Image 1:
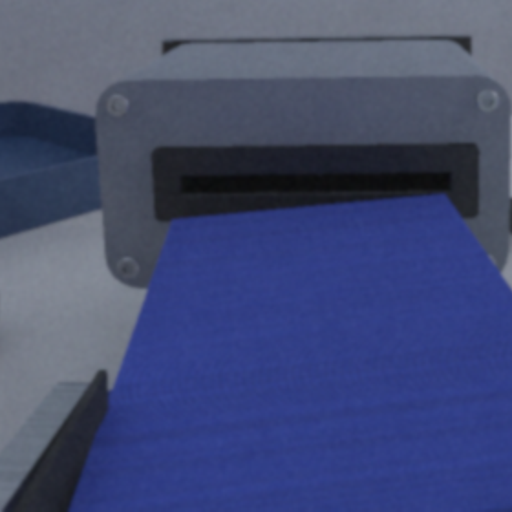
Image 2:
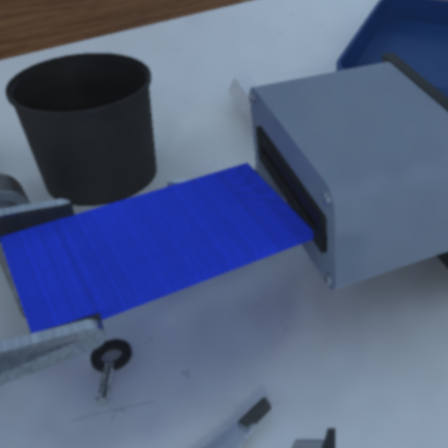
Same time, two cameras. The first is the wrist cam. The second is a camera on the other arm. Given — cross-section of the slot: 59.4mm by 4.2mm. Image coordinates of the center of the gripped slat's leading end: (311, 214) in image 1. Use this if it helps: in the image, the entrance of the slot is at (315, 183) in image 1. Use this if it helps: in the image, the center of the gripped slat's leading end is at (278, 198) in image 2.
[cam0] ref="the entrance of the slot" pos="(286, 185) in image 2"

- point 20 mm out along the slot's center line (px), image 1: (310, 214)
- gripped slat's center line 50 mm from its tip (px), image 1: (328, 323)
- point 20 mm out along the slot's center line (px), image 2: (237, 197)
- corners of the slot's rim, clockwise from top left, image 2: (261, 144), (315, 223), (315, 232), (262, 153)
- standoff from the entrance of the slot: 3.3 mm
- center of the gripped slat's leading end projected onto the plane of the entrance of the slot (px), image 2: (286, 196)
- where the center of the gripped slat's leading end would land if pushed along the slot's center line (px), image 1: (311, 209)
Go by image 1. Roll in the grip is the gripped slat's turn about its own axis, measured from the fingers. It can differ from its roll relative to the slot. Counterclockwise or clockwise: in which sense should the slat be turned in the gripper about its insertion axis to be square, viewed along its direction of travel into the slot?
Clockwise
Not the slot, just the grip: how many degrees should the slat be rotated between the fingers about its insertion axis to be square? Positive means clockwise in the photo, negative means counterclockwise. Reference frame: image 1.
4°
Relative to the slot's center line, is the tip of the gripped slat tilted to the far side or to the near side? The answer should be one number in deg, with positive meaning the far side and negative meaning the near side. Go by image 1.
1
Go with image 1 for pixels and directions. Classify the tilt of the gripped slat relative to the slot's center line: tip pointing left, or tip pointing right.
left
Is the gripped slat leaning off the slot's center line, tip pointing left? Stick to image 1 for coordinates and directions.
yes
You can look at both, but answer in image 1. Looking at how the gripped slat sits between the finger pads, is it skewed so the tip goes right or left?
left
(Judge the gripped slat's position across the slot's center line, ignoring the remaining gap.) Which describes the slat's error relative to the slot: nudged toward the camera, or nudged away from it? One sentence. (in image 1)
It's nudged away from the camera.
